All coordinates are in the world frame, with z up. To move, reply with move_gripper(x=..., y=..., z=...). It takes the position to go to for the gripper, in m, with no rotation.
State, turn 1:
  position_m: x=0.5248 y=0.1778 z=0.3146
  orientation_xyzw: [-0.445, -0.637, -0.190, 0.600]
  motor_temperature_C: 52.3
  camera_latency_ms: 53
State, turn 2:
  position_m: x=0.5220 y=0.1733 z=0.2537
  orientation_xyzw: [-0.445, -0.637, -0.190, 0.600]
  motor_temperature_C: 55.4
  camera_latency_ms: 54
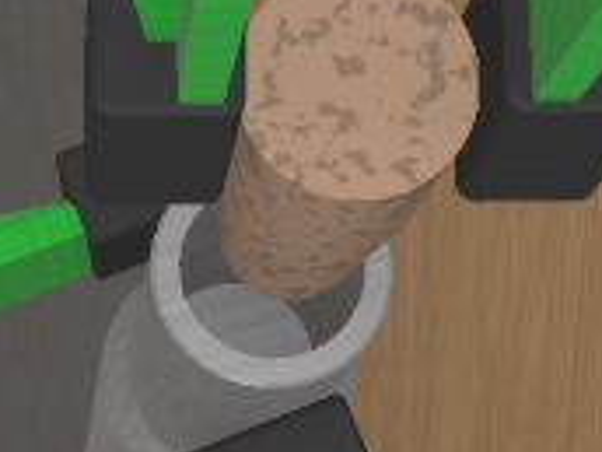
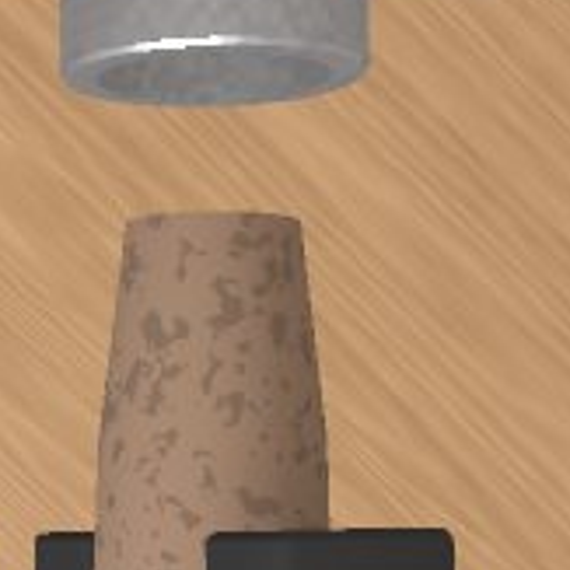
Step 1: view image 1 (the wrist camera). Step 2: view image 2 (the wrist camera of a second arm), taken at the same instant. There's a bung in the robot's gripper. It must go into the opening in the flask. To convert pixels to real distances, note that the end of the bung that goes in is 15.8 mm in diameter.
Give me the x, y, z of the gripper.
x=0.5220 y=0.1733 z=0.2537

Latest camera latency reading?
54 ms

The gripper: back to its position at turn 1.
move_gripper(x=0.5248, y=0.1778, z=0.3146)
